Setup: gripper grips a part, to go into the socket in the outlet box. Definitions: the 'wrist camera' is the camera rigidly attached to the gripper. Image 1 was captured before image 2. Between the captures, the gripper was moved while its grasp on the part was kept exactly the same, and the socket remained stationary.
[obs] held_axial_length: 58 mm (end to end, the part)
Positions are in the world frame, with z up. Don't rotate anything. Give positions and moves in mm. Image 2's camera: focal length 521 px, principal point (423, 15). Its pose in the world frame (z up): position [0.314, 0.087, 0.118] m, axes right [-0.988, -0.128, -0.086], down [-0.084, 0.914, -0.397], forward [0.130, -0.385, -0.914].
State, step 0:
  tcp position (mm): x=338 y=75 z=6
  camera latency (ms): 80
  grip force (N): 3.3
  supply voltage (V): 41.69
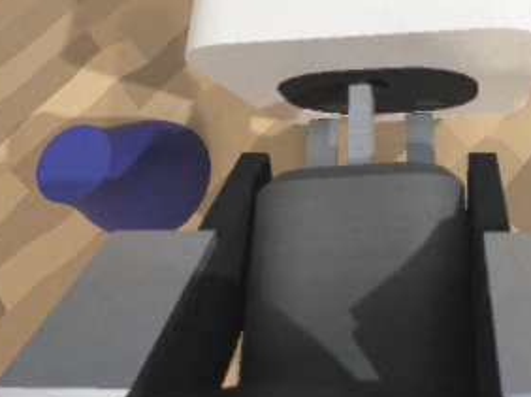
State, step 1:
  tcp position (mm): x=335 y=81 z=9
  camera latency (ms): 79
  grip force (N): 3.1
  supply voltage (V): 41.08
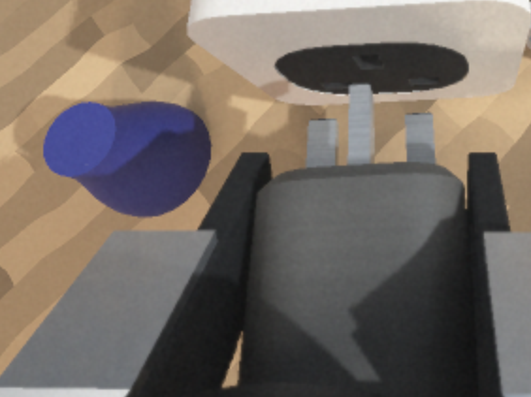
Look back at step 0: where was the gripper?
x=338 y=75 z=6
